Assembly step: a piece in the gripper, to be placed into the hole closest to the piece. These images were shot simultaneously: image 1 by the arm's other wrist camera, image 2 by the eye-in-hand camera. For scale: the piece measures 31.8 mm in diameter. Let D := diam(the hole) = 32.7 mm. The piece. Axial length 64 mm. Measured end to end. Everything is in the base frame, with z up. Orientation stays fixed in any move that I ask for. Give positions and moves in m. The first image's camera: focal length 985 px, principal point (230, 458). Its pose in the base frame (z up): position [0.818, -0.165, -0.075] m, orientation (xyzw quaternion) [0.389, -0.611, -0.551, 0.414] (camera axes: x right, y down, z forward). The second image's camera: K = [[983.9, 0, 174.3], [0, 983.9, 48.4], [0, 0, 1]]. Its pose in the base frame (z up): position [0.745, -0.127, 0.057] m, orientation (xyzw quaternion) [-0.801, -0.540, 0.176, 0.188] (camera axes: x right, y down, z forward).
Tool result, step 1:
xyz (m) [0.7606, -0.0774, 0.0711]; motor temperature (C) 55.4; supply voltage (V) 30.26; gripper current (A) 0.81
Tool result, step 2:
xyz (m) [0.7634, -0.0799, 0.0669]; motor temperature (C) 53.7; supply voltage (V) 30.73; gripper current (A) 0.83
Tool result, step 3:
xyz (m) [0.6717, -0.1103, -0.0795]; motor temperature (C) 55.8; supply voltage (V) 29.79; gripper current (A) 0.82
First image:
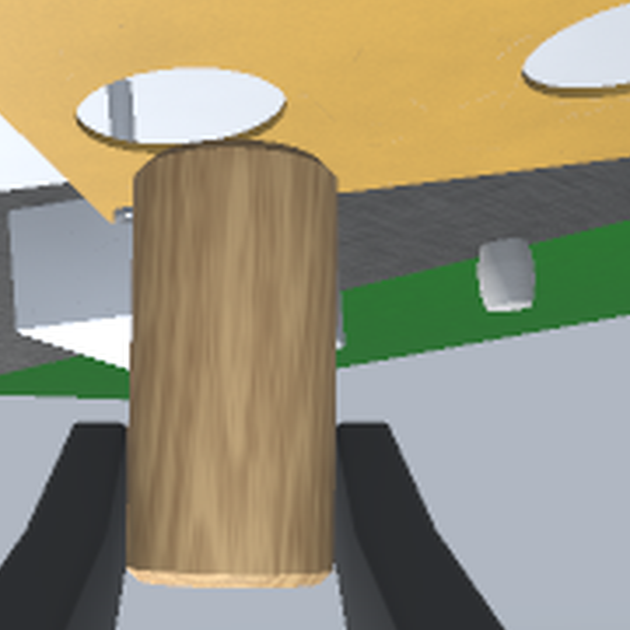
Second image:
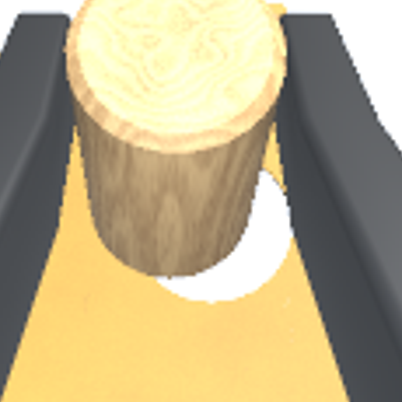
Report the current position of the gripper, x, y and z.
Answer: [0.6717, -0.1103, -0.0795]
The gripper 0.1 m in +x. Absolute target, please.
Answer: [0.7717, -0.1103, -0.0795]
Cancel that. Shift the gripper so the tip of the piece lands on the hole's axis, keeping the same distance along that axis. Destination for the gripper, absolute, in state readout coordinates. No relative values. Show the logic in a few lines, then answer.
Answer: Now at [0.6717, -0.1103, -0.0795]
Move by [0.0037, 0.0069, 0.0000]
x: 0.6717 + 0.0037 = 0.6754
y: -0.1103 + 0.0069 = -0.1034
z: -0.0795 + 0.0000 = -0.0795
Answer: [0.6754, -0.1034, -0.0795]
